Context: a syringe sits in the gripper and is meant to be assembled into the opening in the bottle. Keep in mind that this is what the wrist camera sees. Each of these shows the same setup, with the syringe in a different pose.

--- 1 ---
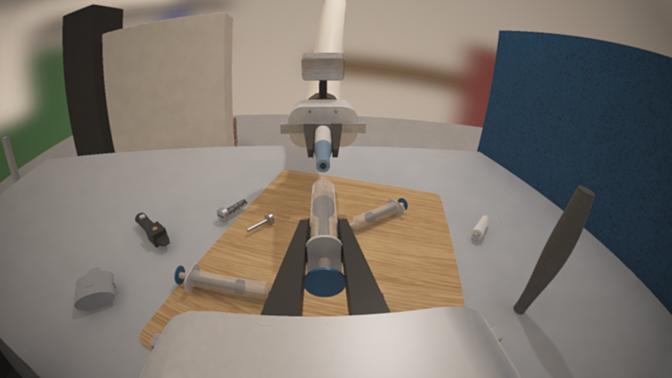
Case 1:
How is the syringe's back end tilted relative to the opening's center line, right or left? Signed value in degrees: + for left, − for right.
0
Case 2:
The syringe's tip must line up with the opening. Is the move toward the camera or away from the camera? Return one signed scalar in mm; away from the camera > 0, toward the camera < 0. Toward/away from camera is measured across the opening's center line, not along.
0.0
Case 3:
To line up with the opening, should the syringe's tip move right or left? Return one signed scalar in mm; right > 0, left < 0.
0.0
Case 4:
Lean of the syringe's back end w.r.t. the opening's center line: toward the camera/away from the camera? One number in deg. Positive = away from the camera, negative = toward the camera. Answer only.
0
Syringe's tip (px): (323, 178)
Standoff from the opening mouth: 24.8 mm

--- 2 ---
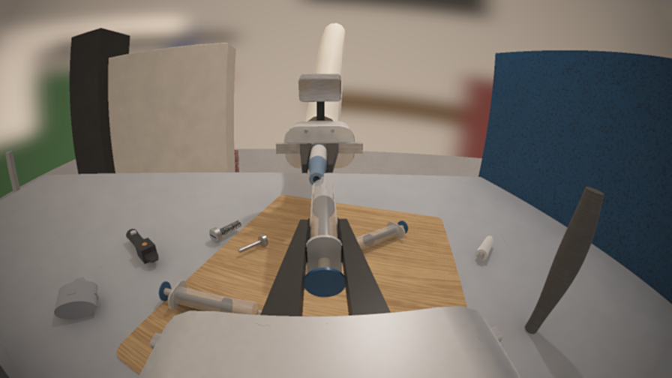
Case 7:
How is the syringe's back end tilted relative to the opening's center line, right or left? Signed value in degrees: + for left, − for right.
-1
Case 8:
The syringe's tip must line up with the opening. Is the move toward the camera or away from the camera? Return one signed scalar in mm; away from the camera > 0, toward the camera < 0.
+5.1
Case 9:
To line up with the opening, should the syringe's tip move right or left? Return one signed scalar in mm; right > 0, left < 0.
-5.6
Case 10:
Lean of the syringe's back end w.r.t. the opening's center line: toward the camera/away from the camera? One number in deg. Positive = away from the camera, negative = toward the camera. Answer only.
+8
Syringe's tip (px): (323, 178)
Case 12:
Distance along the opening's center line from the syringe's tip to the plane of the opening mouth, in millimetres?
Unclear from this far: probably 0 to 17 mm. A closer look would settle it.

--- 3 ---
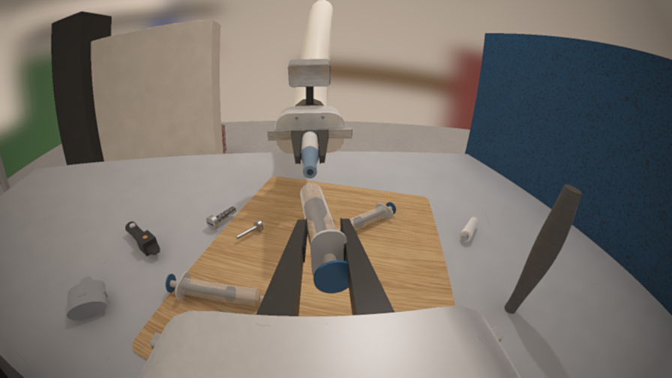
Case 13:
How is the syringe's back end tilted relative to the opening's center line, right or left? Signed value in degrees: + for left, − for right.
-6
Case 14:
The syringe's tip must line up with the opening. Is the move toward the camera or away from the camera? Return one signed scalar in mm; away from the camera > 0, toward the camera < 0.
+0.5
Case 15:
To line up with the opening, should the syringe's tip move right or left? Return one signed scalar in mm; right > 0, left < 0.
+1.2
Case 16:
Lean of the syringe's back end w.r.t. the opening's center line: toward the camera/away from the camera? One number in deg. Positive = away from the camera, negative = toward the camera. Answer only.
-3
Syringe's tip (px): (308, 184)
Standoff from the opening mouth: 25.3 mm

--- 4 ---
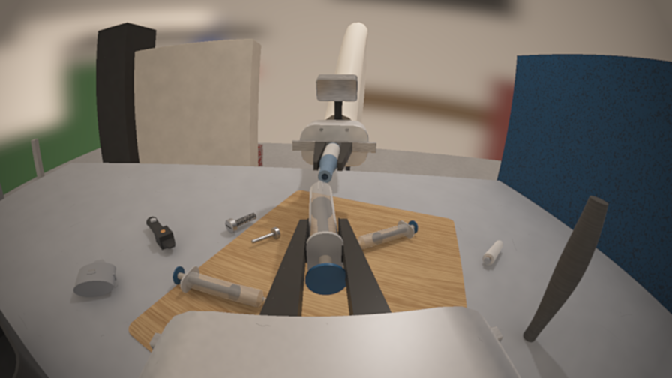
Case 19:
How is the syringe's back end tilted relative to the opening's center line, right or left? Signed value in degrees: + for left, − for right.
-9
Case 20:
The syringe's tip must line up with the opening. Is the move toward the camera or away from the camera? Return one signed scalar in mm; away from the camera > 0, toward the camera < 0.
+2.9
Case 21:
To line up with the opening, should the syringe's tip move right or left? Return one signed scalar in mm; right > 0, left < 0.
+2.5
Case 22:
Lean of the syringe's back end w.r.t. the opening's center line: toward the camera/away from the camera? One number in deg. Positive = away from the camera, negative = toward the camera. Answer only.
+2
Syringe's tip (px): (320, 182)
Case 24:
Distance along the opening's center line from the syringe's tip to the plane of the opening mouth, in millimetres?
Unclear from this far: probably 4 to 29 mm. A closer look would settle it.

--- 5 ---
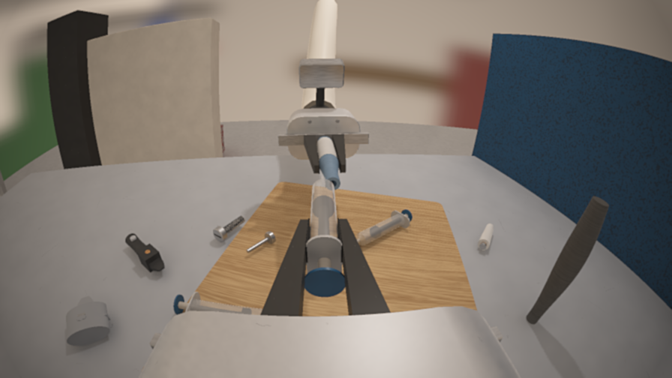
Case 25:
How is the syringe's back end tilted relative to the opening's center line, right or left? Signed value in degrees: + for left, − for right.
+3
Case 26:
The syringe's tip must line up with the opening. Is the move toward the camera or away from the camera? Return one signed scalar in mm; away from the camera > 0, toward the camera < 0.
+6.6
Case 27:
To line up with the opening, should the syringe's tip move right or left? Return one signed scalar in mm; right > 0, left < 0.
+7.0
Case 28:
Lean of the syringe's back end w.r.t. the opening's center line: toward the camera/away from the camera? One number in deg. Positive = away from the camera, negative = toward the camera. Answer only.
0
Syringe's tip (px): (323, 178)
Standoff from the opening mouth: 0.2 mm
